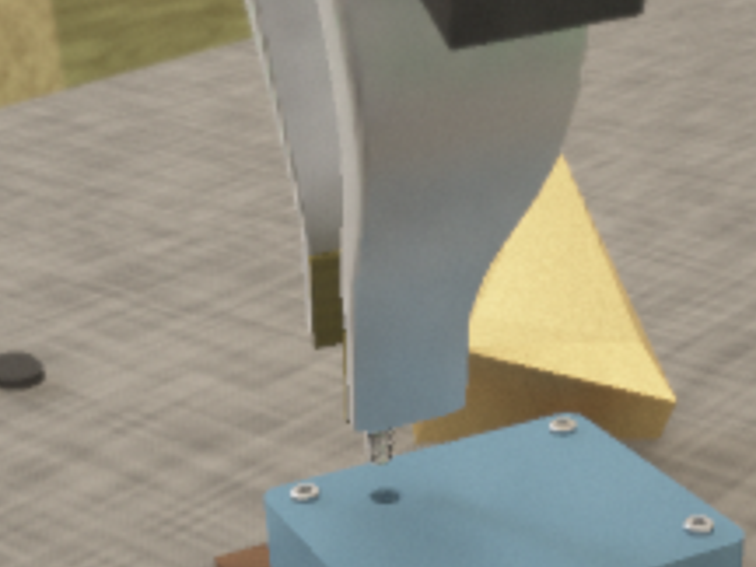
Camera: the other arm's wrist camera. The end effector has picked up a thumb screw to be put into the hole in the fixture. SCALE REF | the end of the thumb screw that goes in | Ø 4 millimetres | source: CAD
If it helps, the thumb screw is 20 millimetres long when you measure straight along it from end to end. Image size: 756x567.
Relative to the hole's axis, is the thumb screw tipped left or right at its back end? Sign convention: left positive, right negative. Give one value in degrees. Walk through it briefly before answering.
Lower end at [379, 455]
10 mm back along its center line: [379, 408]
If it were straight, that would be at [376, 393]
The difference has a component of 2.3 px right
At about 6.98 px/mm, that's 2.3 / 6.98 = 0.3 mm
Its back end leans asin(0.3 / 10) = 2° that way, so its lower end points left
Final answer: -2

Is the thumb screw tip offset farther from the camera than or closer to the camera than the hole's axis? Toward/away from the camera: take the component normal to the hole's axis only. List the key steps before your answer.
Lower end at [379, 455], hole at [386, 495]
Gap along the axis ≈ 4.8 mm
Pushed straight in, it lands at [381, 484]
Its miss has a component of 11.9 px farther from the camera
Scale that way ≈ 3.15 px/mm
Offset = 11.9 / 3.15 = 3.8 mm
Final answer: farther

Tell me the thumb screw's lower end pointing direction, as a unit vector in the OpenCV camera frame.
[-0.05, 0.57, 0.82]
